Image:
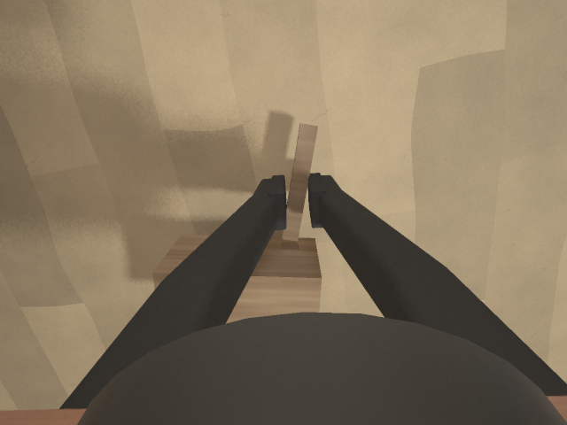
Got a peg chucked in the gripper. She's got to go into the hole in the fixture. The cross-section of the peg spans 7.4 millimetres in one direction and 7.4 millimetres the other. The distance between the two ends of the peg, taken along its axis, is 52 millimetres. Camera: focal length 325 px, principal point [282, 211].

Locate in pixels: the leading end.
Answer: [289, 237]
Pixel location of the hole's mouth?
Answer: [289, 245]
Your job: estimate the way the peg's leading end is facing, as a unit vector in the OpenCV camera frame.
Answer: [-0.15, 0.95, 0.28]
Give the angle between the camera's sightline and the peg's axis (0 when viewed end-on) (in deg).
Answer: 69
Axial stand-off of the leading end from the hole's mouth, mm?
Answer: 4.0 mm
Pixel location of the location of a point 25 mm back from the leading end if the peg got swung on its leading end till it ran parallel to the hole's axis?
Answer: [291, 186]
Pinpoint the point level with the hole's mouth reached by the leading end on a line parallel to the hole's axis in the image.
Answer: [289, 244]
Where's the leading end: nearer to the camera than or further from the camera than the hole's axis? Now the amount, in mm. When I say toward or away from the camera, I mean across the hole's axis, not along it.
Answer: 0.7 mm further
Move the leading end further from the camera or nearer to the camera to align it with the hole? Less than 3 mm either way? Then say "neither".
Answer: neither
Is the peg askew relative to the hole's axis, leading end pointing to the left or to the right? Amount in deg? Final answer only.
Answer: 7 deg left
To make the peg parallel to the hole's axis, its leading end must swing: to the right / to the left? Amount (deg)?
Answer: 7 deg right
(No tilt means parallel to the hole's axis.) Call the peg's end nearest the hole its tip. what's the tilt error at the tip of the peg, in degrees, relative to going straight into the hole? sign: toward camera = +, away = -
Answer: +4°
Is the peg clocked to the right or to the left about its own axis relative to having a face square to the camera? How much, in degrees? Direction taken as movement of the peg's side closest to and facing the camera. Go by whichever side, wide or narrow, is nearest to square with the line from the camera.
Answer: Unclear from this view: probably between 22 deg left and 8 deg right. I'd look again from closer, or from another side.
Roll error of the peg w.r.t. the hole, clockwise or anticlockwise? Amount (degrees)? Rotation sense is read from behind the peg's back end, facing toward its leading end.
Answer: Unclear from this view: probably between 19 deg clockwise and 11 deg anticlockwise. A closer look or another angle would help.
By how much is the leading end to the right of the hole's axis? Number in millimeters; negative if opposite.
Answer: -0.1
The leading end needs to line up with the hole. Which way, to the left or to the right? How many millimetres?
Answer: 0.1 mm right
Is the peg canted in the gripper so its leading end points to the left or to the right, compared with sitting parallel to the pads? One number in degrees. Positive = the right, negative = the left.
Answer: -12
